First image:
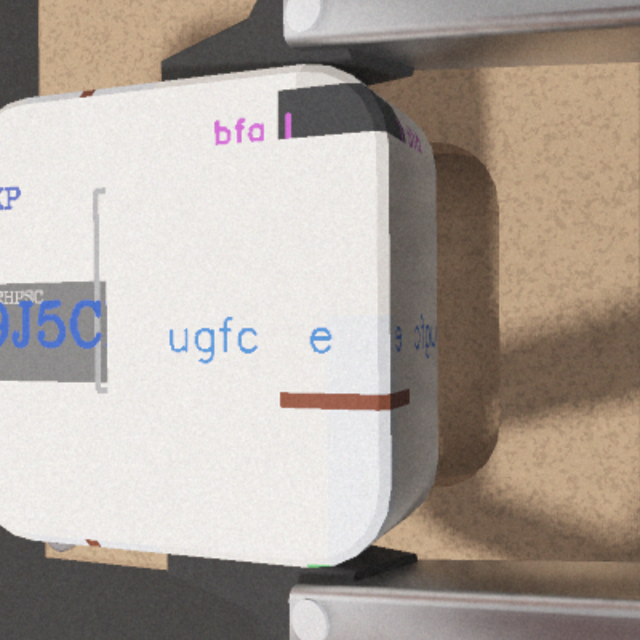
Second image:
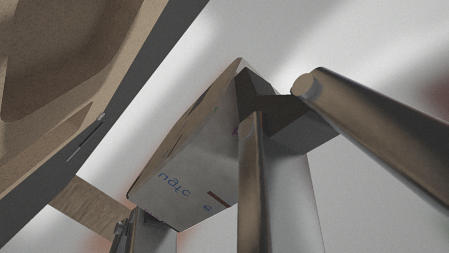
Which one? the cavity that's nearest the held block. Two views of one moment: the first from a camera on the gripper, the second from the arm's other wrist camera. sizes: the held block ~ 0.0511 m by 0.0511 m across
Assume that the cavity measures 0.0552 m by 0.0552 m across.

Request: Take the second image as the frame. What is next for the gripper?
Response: It's lined up and straight, so guide it straight in.
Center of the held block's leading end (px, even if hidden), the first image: [240, 317]
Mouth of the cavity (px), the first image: [329, 316]
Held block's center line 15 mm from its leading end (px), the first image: [188, 318]
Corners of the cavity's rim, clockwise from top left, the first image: [180, 162], [498, 136], [500, 491], [183, 472]
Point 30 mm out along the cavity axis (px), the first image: [261, 316]
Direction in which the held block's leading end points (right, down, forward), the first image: [0.42, -0.02, 0.91]
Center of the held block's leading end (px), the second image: [184, 122]
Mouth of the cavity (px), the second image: [87, 40]
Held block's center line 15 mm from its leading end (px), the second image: [215, 147]
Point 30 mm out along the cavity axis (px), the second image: [161, 100]
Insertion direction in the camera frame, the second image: [-0.74, -0.63, -0.24]
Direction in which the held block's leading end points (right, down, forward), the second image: [-0.74, -0.63, -0.24]
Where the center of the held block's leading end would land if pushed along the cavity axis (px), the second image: [84, 41]
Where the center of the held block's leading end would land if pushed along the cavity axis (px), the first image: [338, 316]

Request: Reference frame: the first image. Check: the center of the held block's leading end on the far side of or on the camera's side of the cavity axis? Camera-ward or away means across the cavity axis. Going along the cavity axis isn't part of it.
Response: Camera's side

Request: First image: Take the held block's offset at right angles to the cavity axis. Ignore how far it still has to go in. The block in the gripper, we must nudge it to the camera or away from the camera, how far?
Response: Away from the camera, 1.6 mm.

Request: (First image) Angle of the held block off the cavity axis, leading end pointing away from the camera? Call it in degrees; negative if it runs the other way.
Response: 0.0
